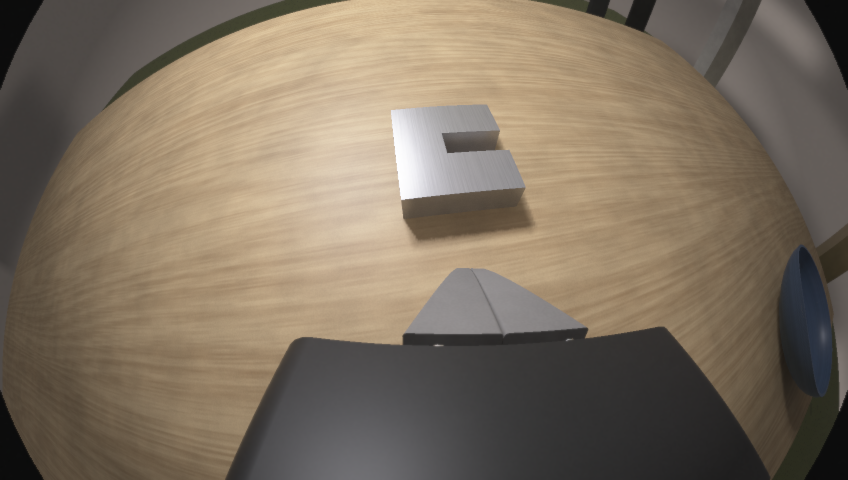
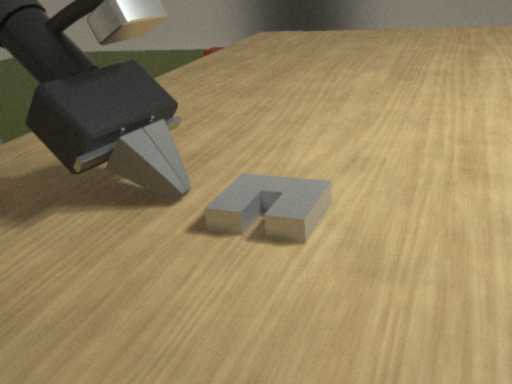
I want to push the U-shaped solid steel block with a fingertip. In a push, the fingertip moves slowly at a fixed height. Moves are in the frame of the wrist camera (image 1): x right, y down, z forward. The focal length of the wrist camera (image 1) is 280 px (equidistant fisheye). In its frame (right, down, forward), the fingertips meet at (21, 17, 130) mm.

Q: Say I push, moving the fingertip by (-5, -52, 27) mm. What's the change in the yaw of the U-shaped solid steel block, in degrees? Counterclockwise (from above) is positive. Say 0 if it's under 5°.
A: 0
